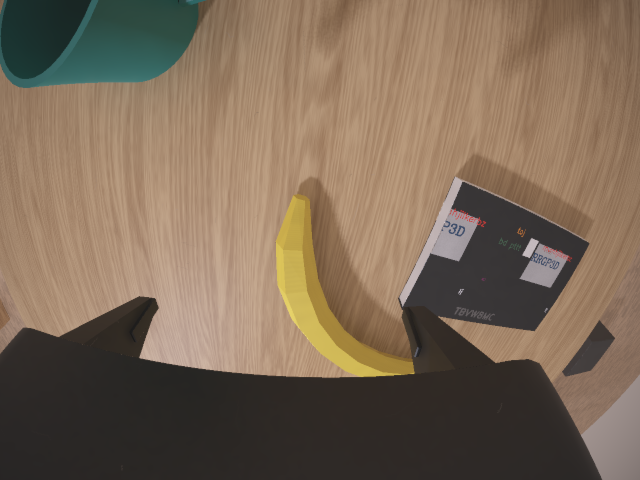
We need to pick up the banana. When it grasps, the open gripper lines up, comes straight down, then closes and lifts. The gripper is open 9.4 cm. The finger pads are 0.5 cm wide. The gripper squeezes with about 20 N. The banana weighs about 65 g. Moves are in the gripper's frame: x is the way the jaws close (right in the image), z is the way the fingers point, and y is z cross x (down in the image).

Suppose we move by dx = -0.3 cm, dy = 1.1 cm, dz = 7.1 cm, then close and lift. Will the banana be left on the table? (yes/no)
no

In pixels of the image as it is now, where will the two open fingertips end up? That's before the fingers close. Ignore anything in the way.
(210, 244) and (366, 247)

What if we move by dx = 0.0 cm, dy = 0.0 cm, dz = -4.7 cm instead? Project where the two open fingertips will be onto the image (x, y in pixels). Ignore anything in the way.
(99, 397) and (437, 425)

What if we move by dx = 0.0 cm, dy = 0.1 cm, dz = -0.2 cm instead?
(156, 308) and (402, 317)
